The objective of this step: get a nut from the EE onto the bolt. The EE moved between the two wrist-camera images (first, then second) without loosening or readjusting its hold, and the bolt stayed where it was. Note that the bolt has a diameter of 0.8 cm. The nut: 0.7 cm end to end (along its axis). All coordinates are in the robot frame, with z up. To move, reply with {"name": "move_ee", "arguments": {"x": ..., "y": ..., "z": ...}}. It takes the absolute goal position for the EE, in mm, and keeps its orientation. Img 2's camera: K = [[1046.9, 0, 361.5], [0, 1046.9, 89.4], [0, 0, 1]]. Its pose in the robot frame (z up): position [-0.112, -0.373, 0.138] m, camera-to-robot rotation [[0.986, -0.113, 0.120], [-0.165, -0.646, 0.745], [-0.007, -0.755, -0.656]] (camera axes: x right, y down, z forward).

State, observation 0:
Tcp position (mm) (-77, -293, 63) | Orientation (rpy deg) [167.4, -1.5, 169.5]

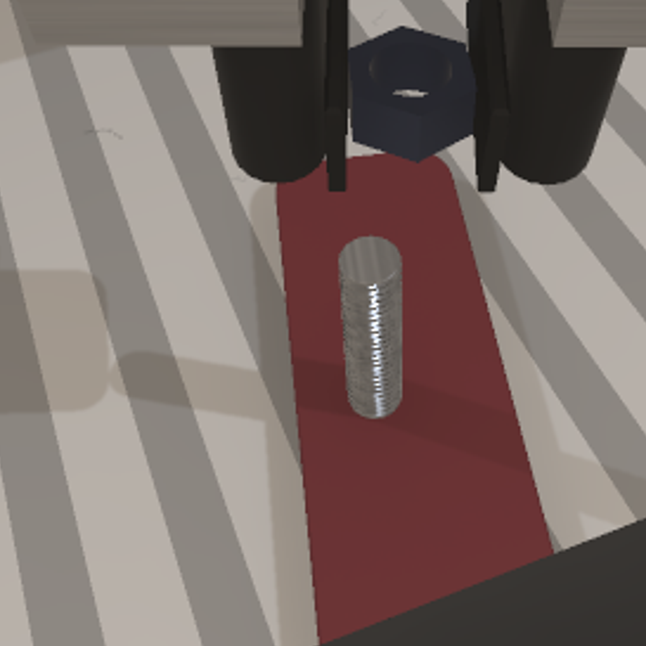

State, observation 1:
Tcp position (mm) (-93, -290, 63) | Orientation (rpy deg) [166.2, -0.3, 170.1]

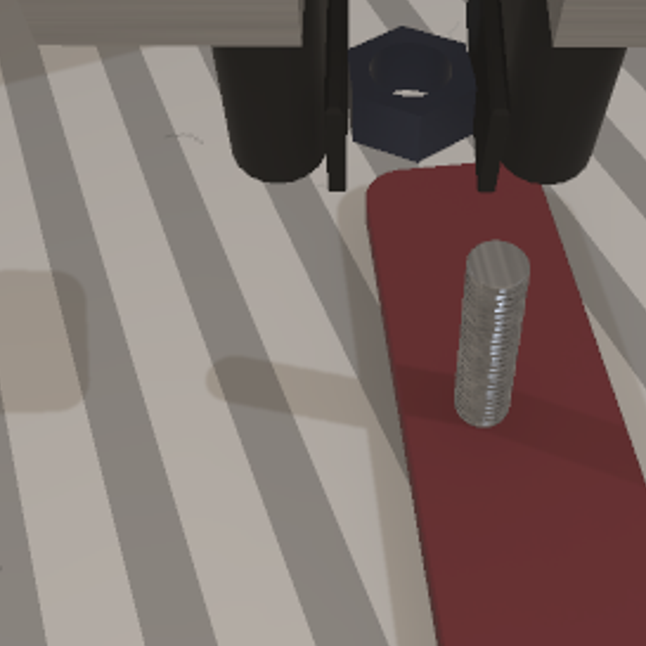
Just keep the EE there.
{"name": "move_ee", "arguments": {"x": -93, "y": -290, "z": 63}}

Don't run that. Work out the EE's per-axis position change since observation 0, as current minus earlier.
(-16, 3, 0)
